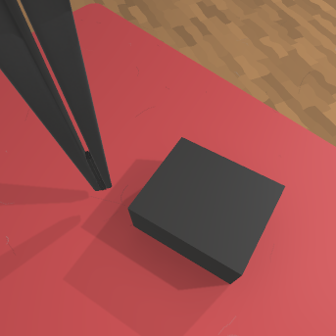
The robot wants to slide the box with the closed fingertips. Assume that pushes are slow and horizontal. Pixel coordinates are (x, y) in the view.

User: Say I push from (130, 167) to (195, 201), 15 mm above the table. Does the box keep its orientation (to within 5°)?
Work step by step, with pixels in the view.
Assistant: In the view, it goes mostly right.
The center of mass is at (205, 207).
The push's line passes through the center of mass.
Pushing right, through the center of mass, slides it with almost no turn.
Answer: Yes.
